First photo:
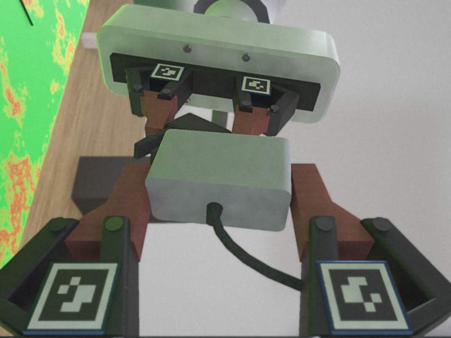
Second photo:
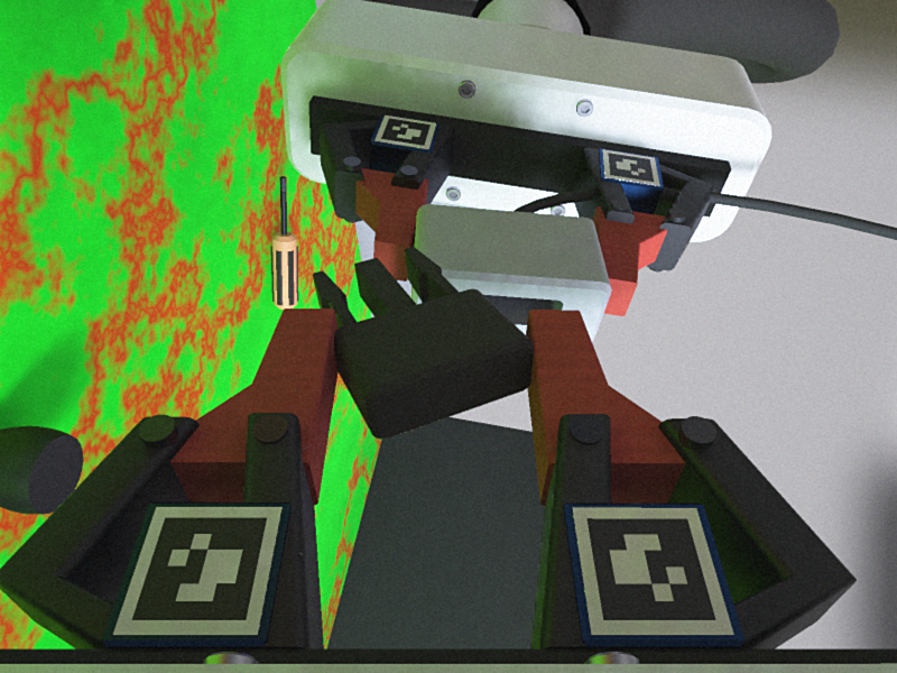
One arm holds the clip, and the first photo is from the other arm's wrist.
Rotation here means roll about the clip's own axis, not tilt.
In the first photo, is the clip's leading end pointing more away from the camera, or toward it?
toward

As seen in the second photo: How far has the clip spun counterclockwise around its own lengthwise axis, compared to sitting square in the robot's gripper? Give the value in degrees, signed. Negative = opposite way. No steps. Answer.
5

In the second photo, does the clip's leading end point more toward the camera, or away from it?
away

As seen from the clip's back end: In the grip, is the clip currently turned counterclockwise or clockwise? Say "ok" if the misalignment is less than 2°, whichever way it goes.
counterclockwise
